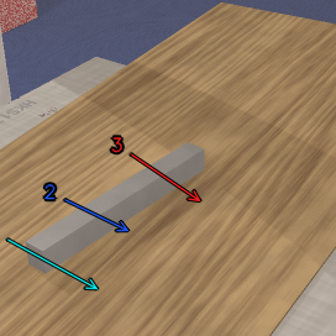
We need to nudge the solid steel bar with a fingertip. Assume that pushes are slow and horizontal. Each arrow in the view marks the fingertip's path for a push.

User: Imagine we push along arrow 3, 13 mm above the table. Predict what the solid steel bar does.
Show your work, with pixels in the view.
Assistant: The push goes from [131, 154] to [199, 200].
In the view, it goes mostly right.
The center of mass is at [122, 202].
The push's line passes above the center of mass.
Pushing right, above the center of mass, turns it clockwise.
Answer: It slides, and turns clockwise by about 35° (seen from above).
